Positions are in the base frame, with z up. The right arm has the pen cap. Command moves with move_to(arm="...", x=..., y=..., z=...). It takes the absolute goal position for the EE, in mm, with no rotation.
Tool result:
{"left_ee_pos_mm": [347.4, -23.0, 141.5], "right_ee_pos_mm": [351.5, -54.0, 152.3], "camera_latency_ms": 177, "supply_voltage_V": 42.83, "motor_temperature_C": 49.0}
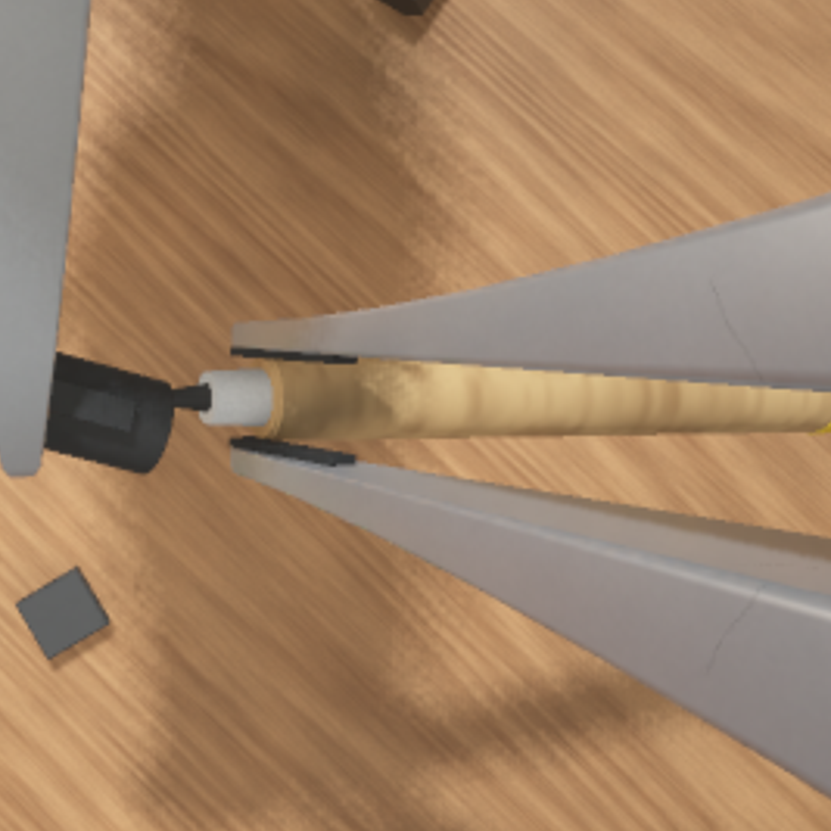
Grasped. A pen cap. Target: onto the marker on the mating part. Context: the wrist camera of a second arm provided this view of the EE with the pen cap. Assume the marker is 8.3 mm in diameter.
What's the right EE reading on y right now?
-54.0 mm

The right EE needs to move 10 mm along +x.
move_to(arm="right", x=361.5, y=-54.0, z=152.3)
